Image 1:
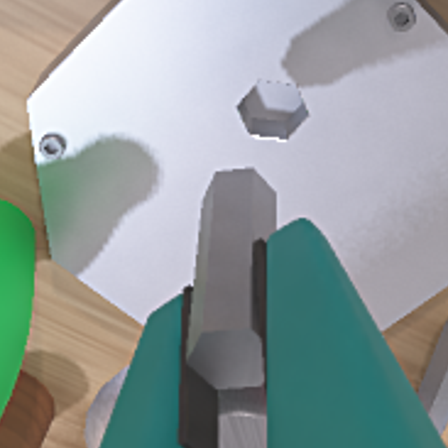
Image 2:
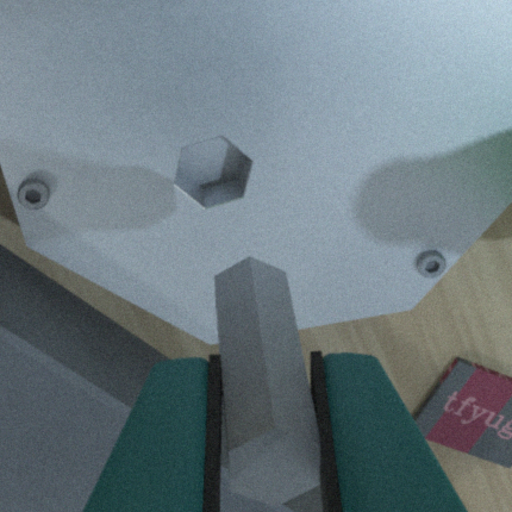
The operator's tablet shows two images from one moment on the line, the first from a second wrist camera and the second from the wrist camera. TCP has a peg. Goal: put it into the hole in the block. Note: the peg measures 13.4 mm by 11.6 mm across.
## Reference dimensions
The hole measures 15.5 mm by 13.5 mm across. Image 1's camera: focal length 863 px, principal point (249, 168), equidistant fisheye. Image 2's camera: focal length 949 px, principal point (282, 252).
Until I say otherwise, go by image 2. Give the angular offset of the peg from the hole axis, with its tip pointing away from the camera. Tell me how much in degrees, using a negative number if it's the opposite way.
0
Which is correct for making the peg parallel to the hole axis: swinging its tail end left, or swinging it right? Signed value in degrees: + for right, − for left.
0
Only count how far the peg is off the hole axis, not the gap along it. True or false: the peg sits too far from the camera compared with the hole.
True
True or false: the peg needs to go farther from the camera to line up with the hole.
False
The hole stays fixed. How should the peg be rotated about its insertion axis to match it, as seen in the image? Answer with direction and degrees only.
clockwise 15 degrees
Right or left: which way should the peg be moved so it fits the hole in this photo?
left
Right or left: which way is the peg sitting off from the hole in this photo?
right
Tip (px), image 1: (239, 196)
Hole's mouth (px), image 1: (273, 111)
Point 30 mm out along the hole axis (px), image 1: (274, 188)
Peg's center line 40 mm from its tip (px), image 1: (232, 354)
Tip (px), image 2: (250, 291)
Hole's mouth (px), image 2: (213, 173)
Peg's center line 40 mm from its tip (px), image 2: (274, 462)
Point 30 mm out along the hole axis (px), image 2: (221, 252)
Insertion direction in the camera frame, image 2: [-0.11, -0.51, 0.86]
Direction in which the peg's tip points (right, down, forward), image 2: [-0.11, -0.51, 0.86]
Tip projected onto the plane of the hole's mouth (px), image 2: (237, 194)
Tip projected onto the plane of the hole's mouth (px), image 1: (242, 105)
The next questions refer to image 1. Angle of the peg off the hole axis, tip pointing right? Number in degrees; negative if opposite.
0
